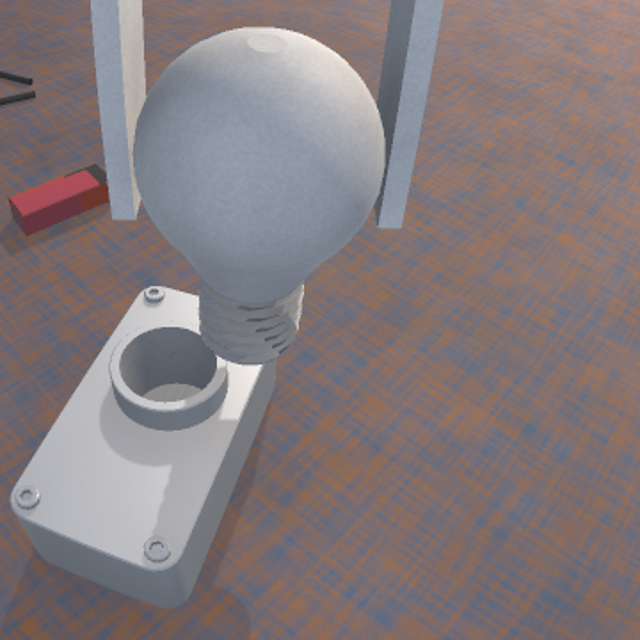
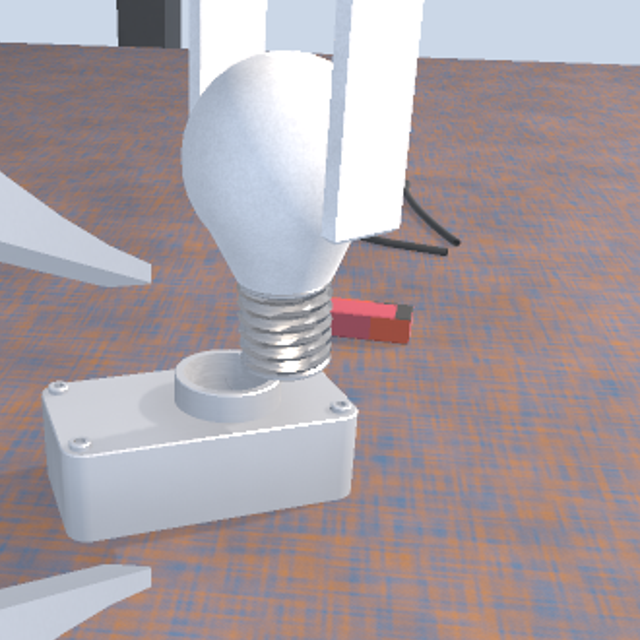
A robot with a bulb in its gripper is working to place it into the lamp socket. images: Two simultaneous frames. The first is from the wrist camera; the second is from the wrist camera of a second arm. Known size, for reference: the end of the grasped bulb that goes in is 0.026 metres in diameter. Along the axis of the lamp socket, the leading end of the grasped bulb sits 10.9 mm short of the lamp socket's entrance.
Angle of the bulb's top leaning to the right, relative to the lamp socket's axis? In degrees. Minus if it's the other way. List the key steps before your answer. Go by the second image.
Bottom at [285, 359]
50 mm back along its center line: [283, 185]
If it were straight, that would be at [294, 180]
The difference has a component of 11.9 px to the left
At about 3.97 px/mm, that's 11.9 / 3.97 = 3.0 mm
Its top leans asin(3.0 / 50) = 3° that way, so its bottom points to the right
So: -3
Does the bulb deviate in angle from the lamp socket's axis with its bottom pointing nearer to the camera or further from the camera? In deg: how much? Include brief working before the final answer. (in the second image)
If it were straight, the bulb would be seen about 65° from end-on
It's seen about 61° from end-on
Its top leans 65 - 61 = 4° nearer to the camera, so its bottom points further from the camera
So: 4 degrees further
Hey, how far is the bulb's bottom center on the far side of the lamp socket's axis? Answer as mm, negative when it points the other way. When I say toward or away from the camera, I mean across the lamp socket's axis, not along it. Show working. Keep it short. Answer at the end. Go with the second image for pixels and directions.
The second image: bottom at [285, 359], lamp socket at [228, 371]
The first image: bottom at [248, 327], lamp socket at [167, 362]
Let g be the gap along the axis, d the offset away from the second image's camera, and s the offset to the right in the second image
s ≈ 16.4 mm
In the second image it looks 3.4 mm out along the axis: 0.9 g + 0.43 d - 0.01 s = 3.4
In the first image it looks 21.9 mm across the axis (right is positive): -0.65 d + 0.76 s = 21.9
Solving: g = 10.9 mm, d = -14.5 mm
So: -14.5
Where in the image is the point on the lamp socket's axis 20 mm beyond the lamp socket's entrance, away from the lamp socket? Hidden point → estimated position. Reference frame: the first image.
[161, 310]
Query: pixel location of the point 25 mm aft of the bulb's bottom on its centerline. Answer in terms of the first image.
[252, 261]
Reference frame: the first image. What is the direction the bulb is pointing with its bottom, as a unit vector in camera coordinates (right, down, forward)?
[-0.11, 0.72, 0.68]
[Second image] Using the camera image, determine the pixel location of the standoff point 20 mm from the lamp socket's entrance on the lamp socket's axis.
[229, 308]
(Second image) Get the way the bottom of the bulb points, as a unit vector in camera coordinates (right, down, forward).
[0.04, 0.84, 0.54]
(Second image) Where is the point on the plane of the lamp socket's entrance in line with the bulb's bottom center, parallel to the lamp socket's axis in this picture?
[283, 394]
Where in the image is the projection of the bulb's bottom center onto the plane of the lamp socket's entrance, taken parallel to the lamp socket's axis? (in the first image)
[248, 354]
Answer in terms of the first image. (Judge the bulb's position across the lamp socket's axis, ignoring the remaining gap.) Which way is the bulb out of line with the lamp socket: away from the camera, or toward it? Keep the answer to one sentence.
It is out of line away from the camera.
